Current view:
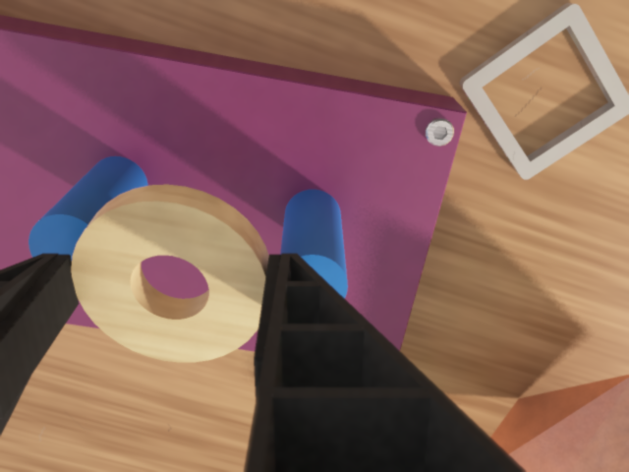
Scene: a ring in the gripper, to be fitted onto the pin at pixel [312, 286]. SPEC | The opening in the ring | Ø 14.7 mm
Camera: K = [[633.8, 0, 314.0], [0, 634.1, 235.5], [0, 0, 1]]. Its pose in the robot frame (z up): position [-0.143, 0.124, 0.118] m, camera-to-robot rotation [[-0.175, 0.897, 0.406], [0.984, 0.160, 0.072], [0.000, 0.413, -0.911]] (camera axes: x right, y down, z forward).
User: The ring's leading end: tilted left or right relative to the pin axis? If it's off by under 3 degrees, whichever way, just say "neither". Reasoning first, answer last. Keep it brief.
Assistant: Leading end at [178, 268]
10 mm back along its center line: [164, 299]
If it were straight, that would be at [167, 293]
The difference has a component of 1.8 px left
At about 5.67 px/mm, that's 1.8 / 5.67 = 0.3 mm
Its rear end leans asin(0.3 / 10) = 2° that way, so its leading end points right
So: neither
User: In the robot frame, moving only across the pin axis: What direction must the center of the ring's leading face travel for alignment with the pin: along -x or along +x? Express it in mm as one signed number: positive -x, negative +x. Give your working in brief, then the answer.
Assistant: Move right ≈ 26.4 mm, along [0.05, 1.00, 0.00]
Move to the far side ≈ -0.4 mm, along [1.00, -0.05, 0.00]
x: 26.4 × 0.05 + -0.4 × 1.0 = 0.9 mm
So: -0.9
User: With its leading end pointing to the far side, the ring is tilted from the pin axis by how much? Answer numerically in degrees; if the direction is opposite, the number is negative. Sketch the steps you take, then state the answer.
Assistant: Leading end at [178, 268]
10 mm back along its center line: [164, 299]
If it were straight, that would be at [167, 293]
The difference has a component of 6.4 px to the far side
At about 4.8 px/mm, that's 6.4 / 4.8 = 1.3 mm
Its rear end leans asin(1.3 / 10) = 7° that way, so its leading end points to the near side
So: -7
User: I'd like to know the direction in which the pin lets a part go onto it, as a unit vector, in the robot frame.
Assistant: [0.00, 0.00, -1.00]
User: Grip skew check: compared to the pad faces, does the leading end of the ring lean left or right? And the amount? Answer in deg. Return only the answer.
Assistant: 3 degrees right
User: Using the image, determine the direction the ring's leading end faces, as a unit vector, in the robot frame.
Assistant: [-0.13, 0.04, -0.99]
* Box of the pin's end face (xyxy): [276, 254, 347, 317]
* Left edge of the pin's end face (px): [277, 279]
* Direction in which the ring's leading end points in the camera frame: [0.06, -0.52, 0.85]
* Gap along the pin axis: 2.6 mm
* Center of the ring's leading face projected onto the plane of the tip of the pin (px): [181, 262]
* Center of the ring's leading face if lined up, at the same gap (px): [312, 293]
